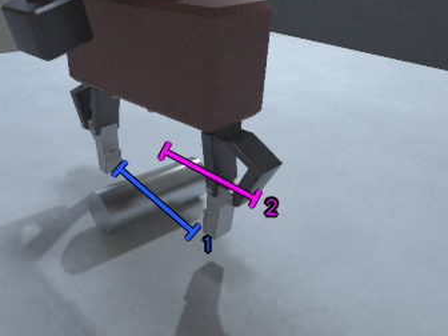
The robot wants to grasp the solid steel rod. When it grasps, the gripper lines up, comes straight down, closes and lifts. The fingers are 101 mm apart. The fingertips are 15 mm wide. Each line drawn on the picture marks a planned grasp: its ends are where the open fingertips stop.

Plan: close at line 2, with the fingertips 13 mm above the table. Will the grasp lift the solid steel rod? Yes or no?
No
